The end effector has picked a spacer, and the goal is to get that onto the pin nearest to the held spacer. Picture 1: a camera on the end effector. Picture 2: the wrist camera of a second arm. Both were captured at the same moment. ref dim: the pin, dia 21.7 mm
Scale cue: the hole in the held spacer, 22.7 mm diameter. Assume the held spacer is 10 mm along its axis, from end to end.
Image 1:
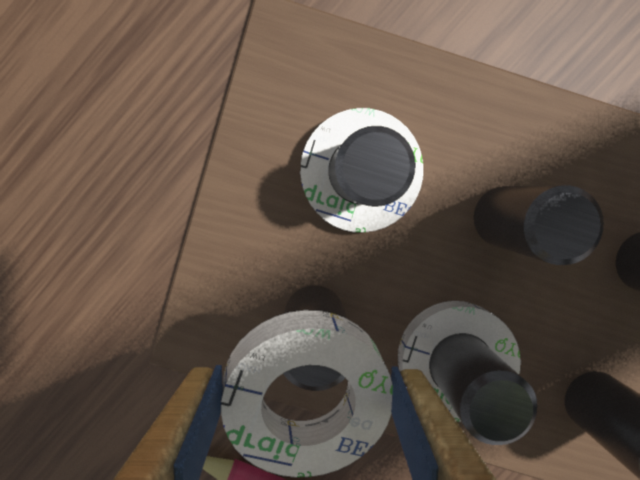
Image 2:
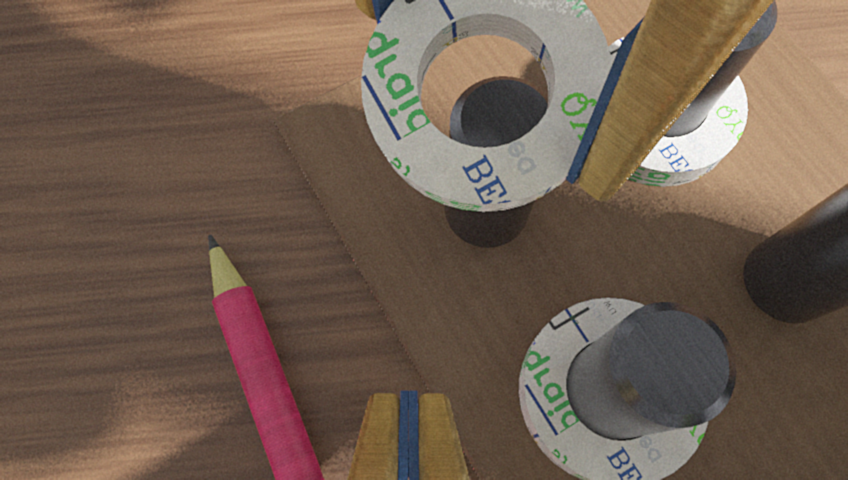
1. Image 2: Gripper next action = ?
Swing the spacer's tail end 14 degrees away from the viewer, pivoting on its leading end. Shift the spacer 4.7 mm to the right and 1.9 mm away from the viewer. Then slide it straight on.
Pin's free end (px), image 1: x=316, y=355
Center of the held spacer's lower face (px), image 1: x=304, y=383
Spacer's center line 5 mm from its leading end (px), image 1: x=306, y=395
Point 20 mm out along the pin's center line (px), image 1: x=317, y=381
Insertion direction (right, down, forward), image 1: [0.00, -0.10, 1.00]
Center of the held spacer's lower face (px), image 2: x=484, y=96
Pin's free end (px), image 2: x=506, y=119
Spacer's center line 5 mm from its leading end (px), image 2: x=484, y=88
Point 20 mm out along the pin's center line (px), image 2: x=519, y=61
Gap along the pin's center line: 10.3 mm
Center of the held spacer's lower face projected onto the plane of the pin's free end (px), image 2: x=480, y=124
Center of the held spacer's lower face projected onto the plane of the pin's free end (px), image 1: x=304, y=370
